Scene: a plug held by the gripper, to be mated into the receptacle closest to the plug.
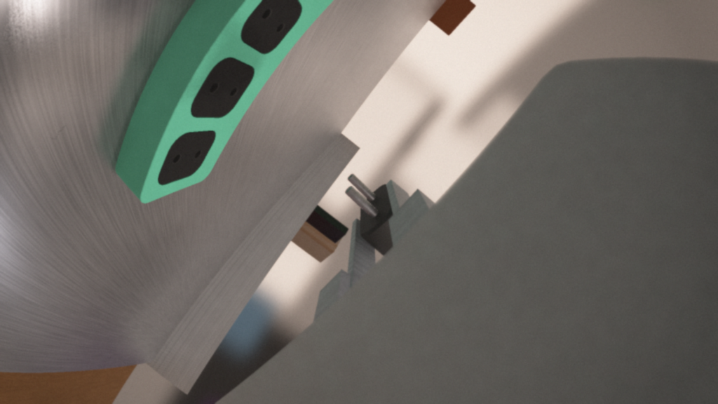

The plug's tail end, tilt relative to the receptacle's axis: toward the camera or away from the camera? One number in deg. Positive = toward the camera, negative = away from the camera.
-7
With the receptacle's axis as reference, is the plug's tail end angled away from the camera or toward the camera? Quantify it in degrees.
away, 7 degrees
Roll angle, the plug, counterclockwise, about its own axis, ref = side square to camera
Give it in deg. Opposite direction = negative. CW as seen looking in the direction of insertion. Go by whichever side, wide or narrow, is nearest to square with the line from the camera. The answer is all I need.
15
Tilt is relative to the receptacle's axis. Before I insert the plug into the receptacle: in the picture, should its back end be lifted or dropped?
Lifted
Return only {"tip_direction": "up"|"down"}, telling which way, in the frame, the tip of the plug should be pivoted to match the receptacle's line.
{"tip_direction": "down"}
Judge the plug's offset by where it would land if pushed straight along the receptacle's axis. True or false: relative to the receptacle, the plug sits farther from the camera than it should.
True
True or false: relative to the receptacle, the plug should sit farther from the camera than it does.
False
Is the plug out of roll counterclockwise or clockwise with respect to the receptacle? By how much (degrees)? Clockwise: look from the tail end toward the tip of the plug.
counterclockwise, 4 degrees
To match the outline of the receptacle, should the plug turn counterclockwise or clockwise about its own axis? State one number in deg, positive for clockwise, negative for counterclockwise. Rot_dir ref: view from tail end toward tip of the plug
4
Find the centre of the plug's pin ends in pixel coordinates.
(348, 181)
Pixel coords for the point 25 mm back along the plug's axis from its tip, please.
(385, 216)
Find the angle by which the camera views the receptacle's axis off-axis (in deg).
60 degrees
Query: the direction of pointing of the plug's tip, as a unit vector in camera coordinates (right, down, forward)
[-0.71, -0.66, -0.26]
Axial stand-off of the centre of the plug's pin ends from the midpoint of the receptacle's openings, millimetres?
75 mm
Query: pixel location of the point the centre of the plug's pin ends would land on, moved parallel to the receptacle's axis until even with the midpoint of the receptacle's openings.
(230, 90)
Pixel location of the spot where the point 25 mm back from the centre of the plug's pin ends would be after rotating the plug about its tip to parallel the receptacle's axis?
(389, 214)
